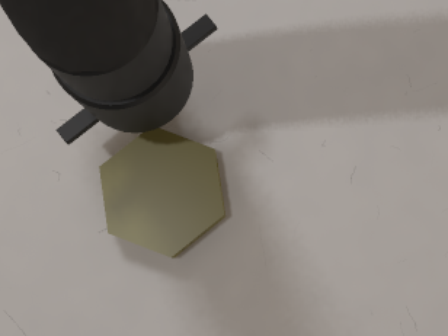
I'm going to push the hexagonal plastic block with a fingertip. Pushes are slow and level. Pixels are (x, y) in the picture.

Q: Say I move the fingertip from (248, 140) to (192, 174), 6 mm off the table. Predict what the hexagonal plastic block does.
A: It slides along with almost no turn.

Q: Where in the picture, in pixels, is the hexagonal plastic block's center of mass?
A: (163, 192)
